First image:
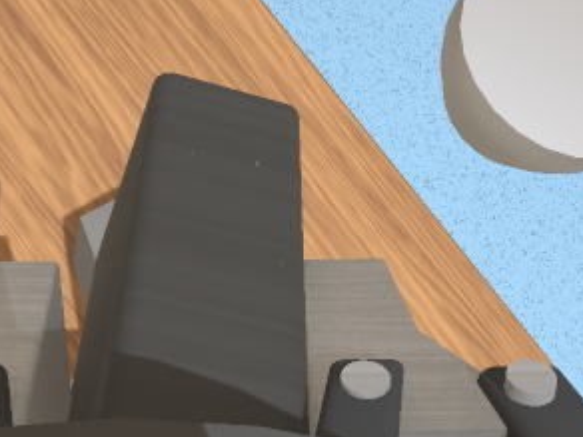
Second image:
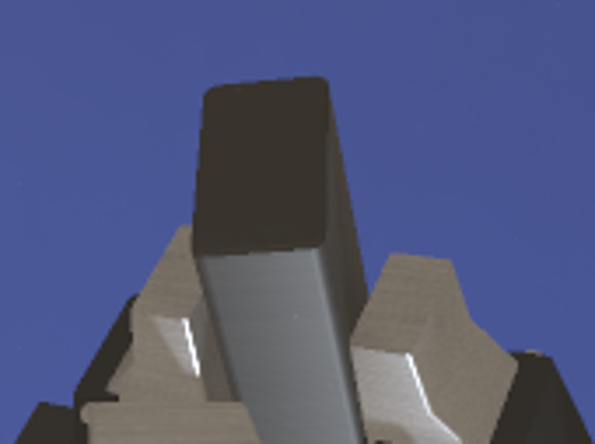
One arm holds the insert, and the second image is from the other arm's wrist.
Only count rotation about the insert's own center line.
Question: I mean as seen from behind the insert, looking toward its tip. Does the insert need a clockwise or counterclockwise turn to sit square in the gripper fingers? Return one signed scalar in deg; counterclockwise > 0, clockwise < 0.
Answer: 18
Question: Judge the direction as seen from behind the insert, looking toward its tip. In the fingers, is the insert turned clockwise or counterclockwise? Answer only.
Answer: Clockwise
